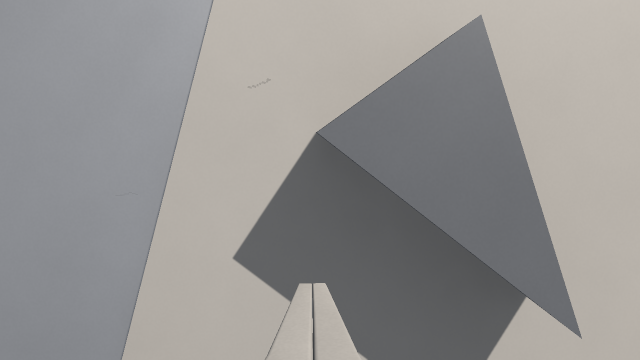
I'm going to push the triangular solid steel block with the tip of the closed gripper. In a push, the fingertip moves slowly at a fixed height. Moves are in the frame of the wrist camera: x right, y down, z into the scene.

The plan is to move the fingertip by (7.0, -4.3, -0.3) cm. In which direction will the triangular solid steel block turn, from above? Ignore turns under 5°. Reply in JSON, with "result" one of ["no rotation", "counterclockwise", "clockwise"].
{"result": "counterclockwise"}

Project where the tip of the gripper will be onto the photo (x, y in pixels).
(579, 141)

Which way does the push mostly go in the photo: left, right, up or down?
right
